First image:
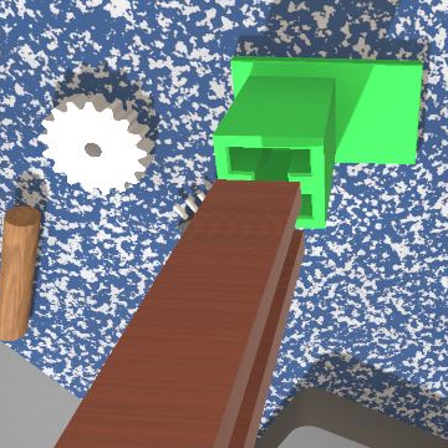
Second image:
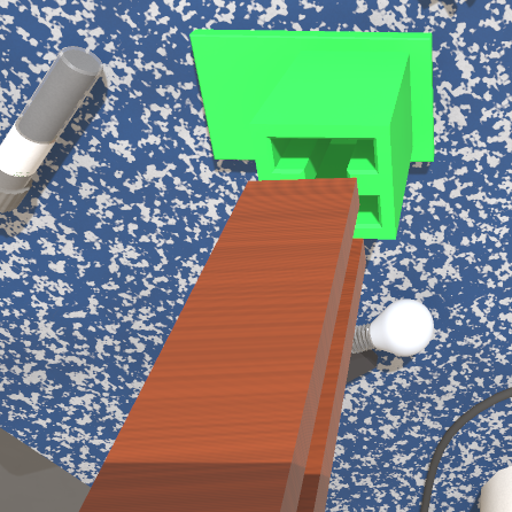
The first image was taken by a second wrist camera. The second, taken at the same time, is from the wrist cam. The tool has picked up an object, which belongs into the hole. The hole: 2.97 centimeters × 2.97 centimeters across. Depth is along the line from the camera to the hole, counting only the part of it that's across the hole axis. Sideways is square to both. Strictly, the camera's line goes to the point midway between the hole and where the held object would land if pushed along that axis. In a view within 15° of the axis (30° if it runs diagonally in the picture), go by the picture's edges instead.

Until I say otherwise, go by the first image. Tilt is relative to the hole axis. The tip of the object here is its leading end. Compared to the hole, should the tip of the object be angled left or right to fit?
Left.
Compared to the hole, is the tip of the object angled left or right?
Right.
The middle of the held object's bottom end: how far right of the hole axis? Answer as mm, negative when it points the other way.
0.4
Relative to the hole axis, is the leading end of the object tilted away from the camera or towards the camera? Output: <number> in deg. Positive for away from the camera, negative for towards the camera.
-1
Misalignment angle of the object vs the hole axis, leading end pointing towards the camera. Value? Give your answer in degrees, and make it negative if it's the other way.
1
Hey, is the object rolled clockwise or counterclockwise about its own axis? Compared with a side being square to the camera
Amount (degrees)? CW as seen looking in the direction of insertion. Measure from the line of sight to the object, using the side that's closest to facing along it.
counterclockwise, 23°
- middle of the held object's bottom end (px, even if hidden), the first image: (262, 213)
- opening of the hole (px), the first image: (271, 184)
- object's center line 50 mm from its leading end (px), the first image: (217, 325)
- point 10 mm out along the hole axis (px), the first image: (266, 198)
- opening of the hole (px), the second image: (326, 184)
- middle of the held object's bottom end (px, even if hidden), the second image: (310, 221)
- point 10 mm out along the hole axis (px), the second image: (319, 202)
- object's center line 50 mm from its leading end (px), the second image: (266, 358)
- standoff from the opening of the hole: 19.1 mm
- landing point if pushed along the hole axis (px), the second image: (324, 184)
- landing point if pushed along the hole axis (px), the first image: (272, 184)
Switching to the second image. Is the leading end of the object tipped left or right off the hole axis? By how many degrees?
left, 2°
